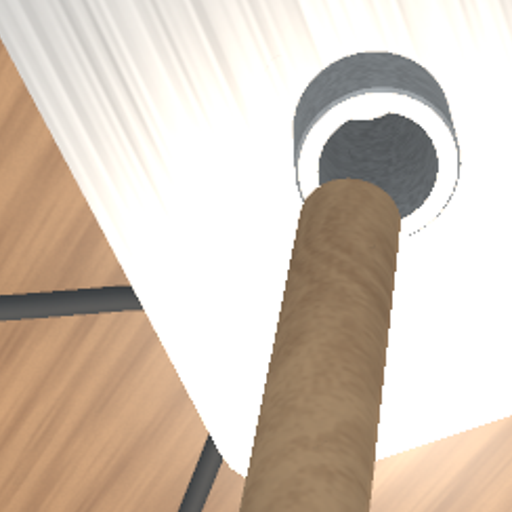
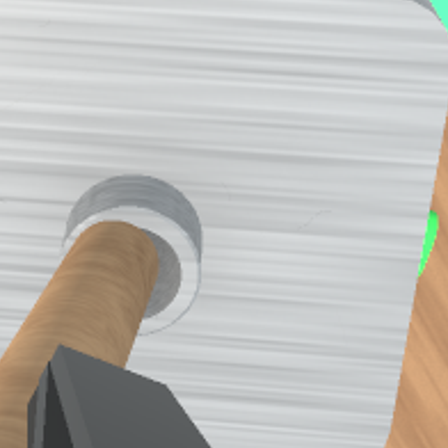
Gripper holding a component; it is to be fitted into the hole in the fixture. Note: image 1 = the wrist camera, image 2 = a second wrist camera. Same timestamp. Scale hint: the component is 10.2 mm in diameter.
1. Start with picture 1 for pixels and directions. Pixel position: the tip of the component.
(349, 223)

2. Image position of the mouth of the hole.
(377, 169)

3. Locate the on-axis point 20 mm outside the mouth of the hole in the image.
(392, 263)

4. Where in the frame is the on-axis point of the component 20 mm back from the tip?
(329, 349)

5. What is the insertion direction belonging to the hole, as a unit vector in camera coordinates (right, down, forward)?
[0.00, -0.60, 0.80]

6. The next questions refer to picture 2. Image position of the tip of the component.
(113, 264)

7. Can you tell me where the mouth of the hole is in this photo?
(129, 274)

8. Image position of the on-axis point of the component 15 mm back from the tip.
(95, 302)

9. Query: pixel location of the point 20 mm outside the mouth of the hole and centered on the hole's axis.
(119, 357)

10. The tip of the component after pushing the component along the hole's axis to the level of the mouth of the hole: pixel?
(116, 242)

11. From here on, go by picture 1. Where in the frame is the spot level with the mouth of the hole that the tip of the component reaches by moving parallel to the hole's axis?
(347, 197)

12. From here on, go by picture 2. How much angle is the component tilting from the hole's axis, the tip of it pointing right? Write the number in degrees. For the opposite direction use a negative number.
5

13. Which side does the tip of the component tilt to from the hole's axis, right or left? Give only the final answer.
right

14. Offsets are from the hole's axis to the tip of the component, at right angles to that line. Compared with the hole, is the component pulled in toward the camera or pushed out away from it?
Pulled in

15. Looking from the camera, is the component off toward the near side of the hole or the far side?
Near side

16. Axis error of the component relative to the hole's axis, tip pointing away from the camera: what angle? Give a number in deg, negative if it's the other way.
10

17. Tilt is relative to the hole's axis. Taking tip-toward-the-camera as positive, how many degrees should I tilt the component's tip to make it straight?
10 degrees

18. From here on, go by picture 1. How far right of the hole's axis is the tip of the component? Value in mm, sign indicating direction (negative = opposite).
-3.5

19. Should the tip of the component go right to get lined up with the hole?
yes

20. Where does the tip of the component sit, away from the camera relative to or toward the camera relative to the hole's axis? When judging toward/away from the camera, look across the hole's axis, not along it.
away
